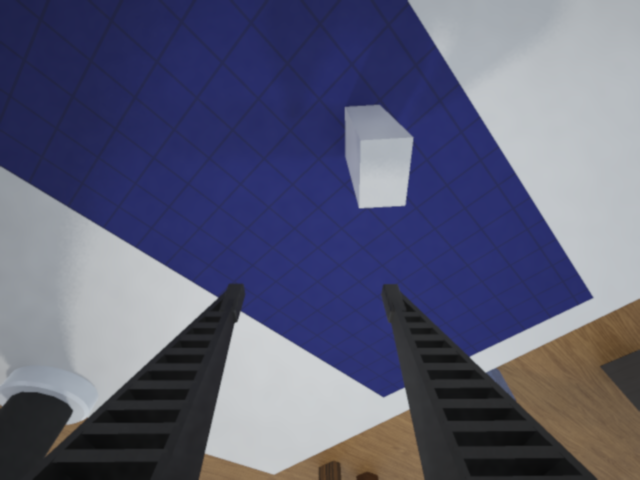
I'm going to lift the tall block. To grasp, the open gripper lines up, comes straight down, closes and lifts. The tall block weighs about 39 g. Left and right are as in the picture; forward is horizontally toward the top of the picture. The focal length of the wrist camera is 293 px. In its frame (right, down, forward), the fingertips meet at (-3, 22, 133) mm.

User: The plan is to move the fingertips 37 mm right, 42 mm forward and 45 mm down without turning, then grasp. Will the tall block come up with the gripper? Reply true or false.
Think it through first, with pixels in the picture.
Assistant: Open fingertips: (324, 163) and (447, 165)
Their height above the table: 45 mm
Way in: clear.
The fingers overlap it by 27 mm from their tips.
Width at the pads: 22 mm
Once gripped, the pads press on it head-on.
Weight: about 39 g
Center of mass: (370, 149), 5 mm horizontally from the middle of where it's gripped
The pads can hold that.
Answer: true

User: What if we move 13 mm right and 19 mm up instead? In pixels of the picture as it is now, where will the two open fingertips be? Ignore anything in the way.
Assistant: (268, 321) and (422, 321)

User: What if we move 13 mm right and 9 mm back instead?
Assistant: (276, 302) and (407, 302)
